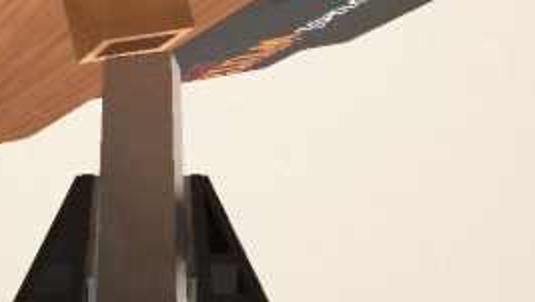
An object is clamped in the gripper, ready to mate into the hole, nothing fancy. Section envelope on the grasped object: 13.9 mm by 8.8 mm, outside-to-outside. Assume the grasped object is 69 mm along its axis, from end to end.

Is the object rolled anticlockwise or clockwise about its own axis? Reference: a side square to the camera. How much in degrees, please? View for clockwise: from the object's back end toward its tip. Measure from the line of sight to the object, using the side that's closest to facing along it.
14° anticlockwise
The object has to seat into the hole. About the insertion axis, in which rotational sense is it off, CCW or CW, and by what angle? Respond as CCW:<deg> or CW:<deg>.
CCW:37
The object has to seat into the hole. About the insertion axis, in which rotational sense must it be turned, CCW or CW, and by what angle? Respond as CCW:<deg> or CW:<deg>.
CW:37
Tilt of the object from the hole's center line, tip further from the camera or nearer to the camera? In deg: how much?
15° further
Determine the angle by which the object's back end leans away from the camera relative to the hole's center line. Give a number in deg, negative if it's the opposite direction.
-15
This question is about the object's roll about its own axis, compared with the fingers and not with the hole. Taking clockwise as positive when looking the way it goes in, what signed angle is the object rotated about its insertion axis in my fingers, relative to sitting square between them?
-14°
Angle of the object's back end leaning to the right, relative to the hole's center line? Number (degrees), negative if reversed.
-14
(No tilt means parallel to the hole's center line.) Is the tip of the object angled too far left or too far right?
Too far right
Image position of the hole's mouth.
(136, 45)
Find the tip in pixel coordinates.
(142, 61)
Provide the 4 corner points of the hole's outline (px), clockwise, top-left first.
(92, 58), (111, 42), (180, 32), (158, 48)
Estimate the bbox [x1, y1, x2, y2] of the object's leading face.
[108, 50, 176, 72]
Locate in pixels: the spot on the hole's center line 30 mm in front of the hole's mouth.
(174, 194)
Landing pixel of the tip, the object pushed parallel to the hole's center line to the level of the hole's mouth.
(137, 43)
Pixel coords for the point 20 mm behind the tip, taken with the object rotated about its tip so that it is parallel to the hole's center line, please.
(168, 161)
